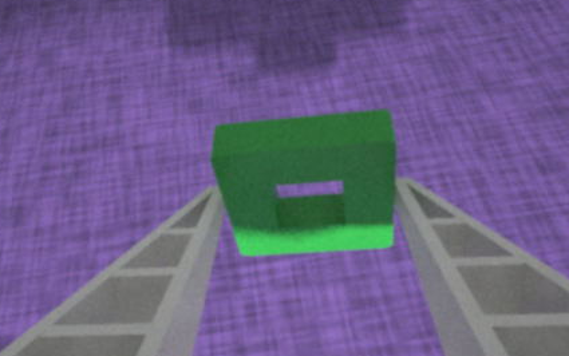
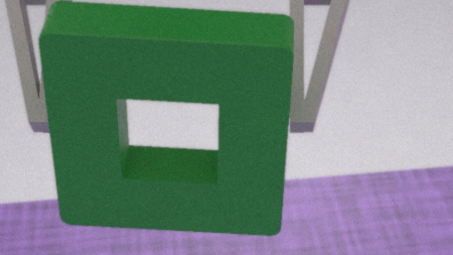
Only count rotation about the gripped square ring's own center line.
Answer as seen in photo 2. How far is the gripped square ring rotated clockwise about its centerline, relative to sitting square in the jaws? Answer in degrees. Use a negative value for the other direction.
4

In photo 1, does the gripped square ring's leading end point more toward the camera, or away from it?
Away

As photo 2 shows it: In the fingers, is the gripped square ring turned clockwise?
Yes
